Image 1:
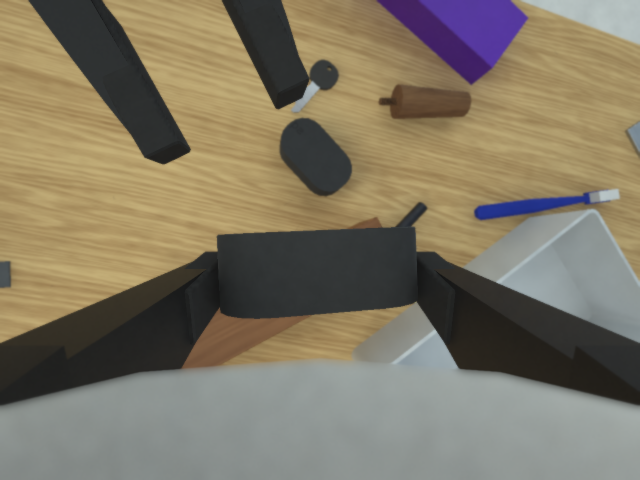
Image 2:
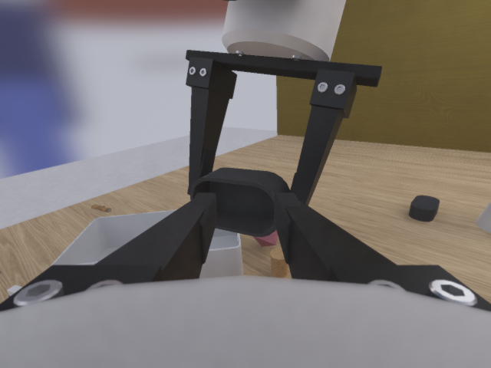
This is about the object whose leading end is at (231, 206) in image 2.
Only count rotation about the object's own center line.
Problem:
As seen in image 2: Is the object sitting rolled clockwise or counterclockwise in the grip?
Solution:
Counterclockwise
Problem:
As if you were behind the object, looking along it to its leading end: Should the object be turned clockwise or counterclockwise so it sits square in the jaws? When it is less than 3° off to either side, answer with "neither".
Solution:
Counterclockwise
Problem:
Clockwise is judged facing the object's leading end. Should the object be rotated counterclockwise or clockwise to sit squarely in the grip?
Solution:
Clockwise
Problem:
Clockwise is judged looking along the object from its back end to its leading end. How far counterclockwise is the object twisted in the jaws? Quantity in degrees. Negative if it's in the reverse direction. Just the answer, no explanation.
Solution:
-10
